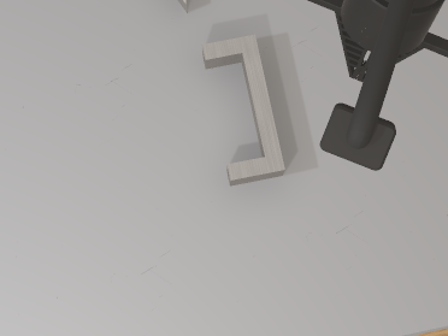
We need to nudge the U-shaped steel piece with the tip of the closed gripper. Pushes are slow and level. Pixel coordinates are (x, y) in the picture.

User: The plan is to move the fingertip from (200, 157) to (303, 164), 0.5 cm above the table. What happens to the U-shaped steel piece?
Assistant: It slides, and turns counterclockwise by about 35° (seen from above).

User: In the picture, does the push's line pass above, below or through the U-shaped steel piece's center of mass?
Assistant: Below it

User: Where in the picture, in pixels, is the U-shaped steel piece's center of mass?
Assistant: (251, 108)
